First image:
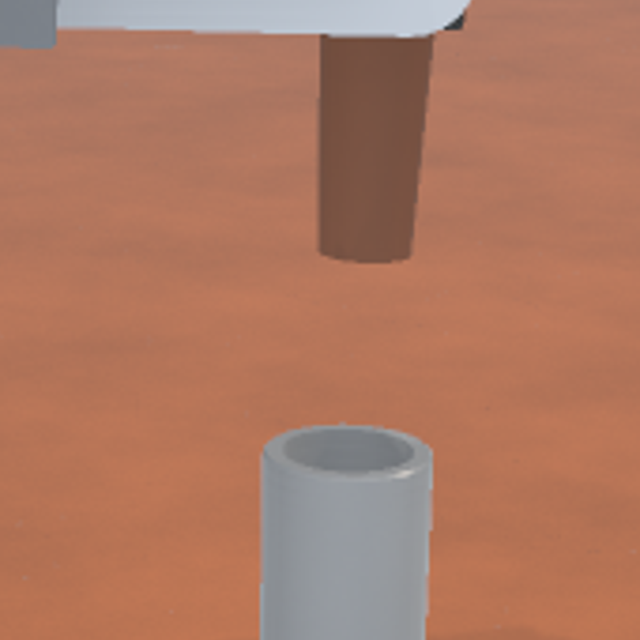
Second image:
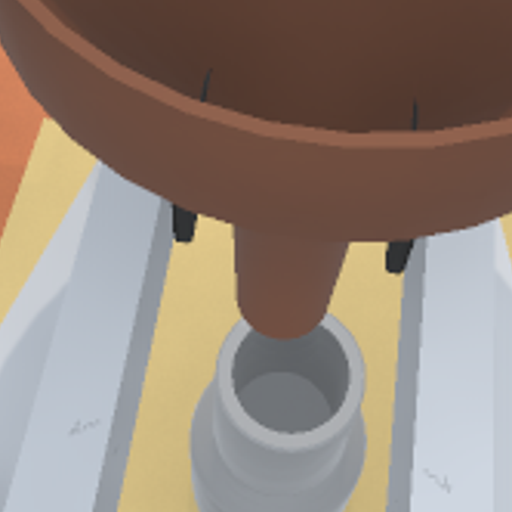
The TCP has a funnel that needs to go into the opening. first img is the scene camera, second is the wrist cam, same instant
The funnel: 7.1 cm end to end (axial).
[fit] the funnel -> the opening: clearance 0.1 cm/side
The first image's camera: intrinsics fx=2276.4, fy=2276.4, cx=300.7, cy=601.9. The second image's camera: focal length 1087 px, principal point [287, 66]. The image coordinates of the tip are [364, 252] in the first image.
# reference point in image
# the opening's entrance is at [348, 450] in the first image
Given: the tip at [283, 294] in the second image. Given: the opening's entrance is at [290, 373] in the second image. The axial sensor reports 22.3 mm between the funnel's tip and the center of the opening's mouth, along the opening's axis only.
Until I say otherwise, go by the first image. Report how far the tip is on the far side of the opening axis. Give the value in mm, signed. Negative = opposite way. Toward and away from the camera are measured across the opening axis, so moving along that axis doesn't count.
+2.7

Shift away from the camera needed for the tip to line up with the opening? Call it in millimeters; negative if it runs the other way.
-2.7

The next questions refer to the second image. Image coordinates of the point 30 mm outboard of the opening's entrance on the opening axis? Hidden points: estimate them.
[308, 284]

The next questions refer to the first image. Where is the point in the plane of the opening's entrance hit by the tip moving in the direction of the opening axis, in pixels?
[358, 442]

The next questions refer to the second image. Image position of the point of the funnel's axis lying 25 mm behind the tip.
[298, 187]

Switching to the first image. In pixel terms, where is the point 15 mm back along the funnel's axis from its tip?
[372, 116]

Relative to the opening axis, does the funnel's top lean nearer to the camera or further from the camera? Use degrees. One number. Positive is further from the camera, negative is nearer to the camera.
0

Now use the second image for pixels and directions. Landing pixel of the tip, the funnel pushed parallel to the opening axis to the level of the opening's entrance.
[273, 358]

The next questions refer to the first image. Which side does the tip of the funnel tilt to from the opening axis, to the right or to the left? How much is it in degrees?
1° left

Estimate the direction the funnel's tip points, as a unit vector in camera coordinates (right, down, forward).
[-0.05, 0.92, 0.38]

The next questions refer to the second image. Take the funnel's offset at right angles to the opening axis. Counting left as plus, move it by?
-2.5 mm
